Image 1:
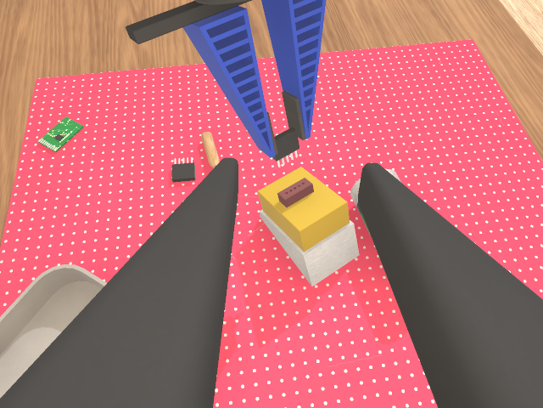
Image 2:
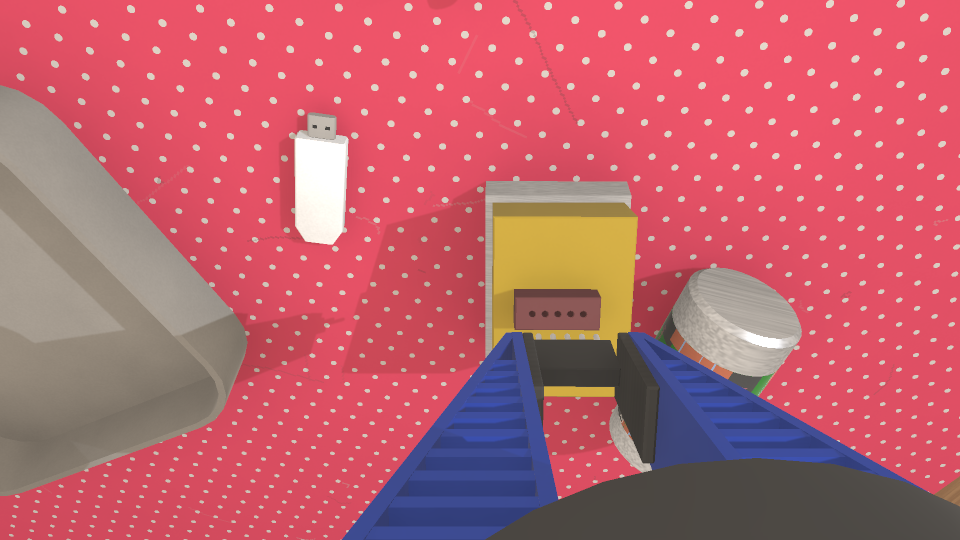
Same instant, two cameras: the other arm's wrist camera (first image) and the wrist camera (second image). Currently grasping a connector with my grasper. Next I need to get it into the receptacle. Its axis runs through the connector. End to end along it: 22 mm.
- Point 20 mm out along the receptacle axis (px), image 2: (565, 342)
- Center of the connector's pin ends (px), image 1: (288, 161)
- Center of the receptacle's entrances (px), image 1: (294, 188)
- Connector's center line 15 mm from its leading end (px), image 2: (573, 363)
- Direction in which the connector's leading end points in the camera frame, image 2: [0.02, -0.32, 0.95]
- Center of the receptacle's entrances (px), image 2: (557, 314)
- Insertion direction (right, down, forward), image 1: [0.18, 0.73, 0.66]
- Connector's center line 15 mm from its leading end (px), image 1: (284, 143)
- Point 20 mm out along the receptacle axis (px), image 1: (290, 165)
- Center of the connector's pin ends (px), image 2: (567, 336)

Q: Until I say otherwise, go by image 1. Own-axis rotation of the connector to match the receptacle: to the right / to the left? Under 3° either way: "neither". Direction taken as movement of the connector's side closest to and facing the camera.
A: neither

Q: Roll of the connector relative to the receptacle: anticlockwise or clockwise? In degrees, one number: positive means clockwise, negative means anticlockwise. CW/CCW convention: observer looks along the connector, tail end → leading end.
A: 0.0

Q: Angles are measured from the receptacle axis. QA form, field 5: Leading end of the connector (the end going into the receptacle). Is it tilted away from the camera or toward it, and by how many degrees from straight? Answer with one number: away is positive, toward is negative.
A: 2.0°
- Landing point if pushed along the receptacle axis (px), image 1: (293, 186)
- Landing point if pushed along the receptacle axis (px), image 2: (558, 306)

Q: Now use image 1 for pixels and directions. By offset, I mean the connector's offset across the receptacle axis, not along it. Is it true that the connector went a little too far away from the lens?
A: Yes
